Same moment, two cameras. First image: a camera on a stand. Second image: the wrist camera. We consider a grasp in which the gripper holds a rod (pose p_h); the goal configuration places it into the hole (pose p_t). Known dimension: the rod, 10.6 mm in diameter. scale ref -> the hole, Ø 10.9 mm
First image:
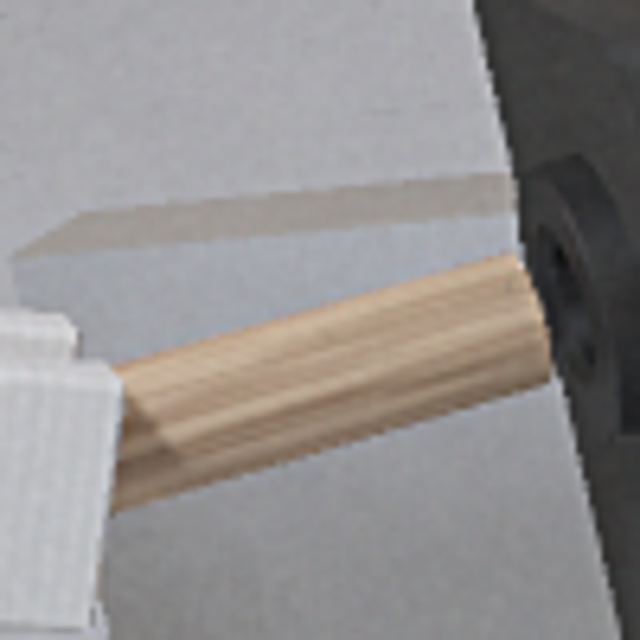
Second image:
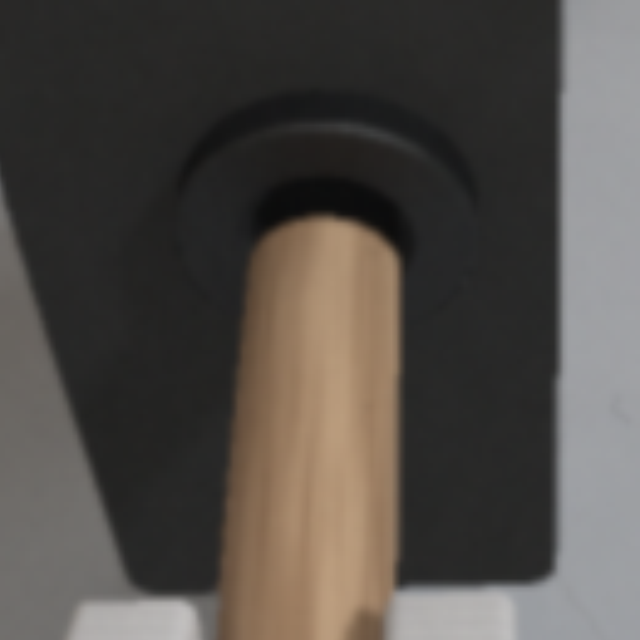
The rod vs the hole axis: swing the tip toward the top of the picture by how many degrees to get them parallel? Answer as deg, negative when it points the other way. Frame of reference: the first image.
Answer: 0
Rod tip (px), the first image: (527, 318)
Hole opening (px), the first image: (565, 306)
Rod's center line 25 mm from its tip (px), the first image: (212, 410)
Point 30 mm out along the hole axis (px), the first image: (186, 417)
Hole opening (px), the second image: (324, 243)
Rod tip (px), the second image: (324, 273)
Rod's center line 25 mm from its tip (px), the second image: (308, 564)
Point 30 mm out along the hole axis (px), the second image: (305, 590)
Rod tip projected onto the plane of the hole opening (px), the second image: (326, 243)
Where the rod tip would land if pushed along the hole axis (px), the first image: (565, 307)
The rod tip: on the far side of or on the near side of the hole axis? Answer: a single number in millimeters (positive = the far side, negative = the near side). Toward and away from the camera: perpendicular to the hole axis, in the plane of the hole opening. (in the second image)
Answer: 0.0
